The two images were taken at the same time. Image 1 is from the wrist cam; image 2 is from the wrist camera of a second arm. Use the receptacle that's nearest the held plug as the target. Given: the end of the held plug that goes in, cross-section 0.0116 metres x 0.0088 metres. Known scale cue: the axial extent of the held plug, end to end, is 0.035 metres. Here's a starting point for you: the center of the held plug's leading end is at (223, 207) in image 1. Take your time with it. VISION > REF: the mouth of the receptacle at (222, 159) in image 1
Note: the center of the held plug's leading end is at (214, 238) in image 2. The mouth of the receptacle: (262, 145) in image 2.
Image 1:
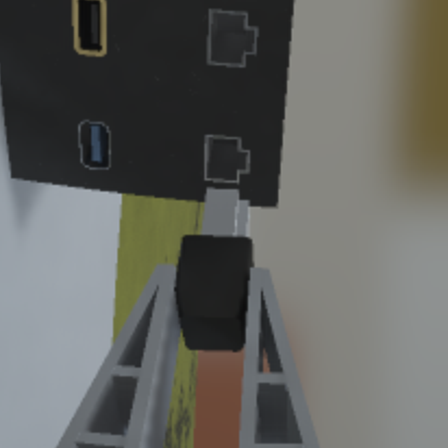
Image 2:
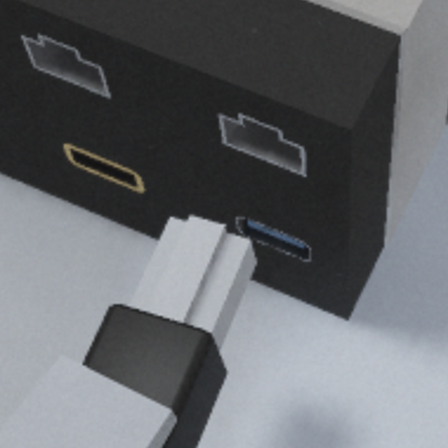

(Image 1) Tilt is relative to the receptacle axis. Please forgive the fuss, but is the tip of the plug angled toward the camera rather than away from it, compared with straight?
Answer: Yes

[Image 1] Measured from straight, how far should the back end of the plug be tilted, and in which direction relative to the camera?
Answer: 5°, toward the camera

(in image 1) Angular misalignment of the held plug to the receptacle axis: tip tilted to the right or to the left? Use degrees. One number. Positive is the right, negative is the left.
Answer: -1

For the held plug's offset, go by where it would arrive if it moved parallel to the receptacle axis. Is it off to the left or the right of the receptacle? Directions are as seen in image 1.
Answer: right

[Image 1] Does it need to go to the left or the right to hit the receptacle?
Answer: left

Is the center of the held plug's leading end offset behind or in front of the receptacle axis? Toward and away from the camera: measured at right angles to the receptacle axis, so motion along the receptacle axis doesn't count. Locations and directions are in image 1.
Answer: Behind

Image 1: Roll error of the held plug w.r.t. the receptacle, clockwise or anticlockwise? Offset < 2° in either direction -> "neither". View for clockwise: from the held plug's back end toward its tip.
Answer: Anticlockwise

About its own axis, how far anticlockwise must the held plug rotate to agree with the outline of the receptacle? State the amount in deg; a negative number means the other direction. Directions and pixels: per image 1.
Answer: -4
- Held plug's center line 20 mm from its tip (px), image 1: (217, 275)
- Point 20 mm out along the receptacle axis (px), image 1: (214, 212)
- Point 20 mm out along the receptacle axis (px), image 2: (197, 262)
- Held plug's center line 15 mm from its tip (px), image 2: (171, 336)
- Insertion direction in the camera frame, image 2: [0.42, -0.82, 0.39]
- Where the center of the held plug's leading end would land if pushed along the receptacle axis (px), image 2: (268, 141)
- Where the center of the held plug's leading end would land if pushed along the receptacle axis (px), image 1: (229, 163)
